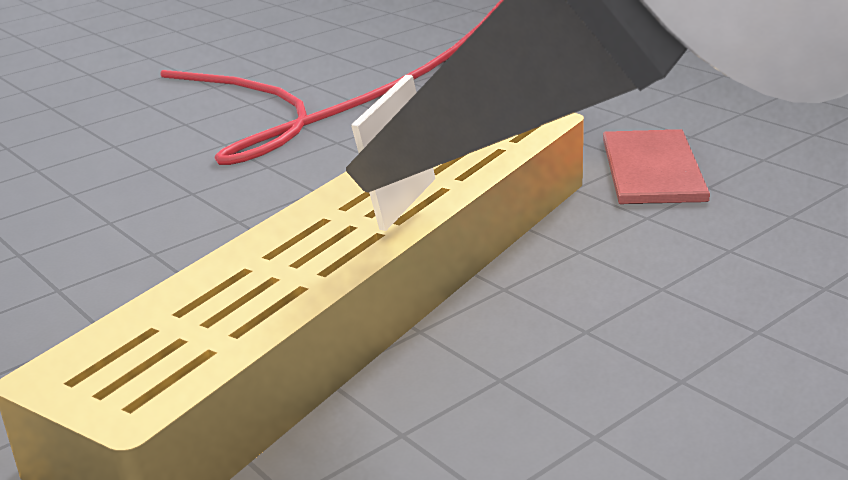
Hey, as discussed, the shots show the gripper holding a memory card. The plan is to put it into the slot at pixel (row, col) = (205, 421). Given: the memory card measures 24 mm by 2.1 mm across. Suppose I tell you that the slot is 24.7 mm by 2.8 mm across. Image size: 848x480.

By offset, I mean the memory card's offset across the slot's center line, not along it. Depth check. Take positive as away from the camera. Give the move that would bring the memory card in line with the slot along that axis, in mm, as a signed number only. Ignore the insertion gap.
+6.5

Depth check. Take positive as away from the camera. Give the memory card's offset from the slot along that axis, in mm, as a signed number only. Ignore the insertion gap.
-6.5

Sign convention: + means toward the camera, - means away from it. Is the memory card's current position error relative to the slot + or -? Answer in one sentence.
The error is +.

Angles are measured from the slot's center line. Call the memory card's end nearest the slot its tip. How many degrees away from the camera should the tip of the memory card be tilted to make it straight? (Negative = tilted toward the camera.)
-9.3°

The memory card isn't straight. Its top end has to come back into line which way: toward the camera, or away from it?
away

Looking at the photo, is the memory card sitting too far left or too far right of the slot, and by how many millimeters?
Too far left, 3.5 mm

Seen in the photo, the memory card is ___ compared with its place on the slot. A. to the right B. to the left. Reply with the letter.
B

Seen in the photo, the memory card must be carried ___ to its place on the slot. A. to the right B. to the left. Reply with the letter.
A

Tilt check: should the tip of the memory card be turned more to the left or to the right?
left

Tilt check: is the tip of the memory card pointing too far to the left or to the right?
right
